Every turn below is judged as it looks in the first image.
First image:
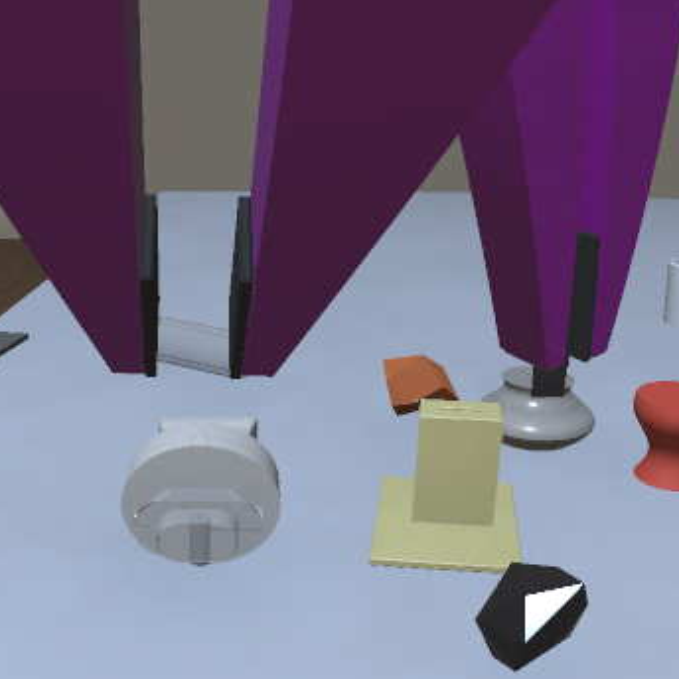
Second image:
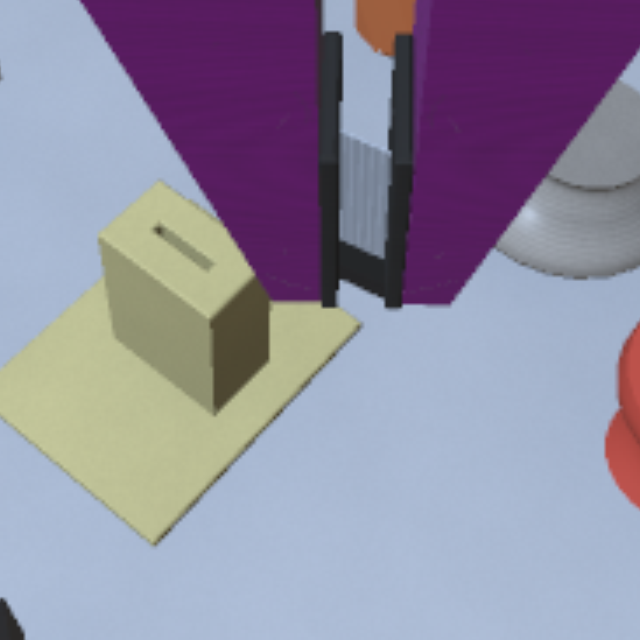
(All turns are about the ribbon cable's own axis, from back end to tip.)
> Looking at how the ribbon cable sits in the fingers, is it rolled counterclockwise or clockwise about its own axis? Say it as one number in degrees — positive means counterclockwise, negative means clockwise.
-27
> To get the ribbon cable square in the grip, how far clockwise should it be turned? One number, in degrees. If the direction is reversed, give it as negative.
-27
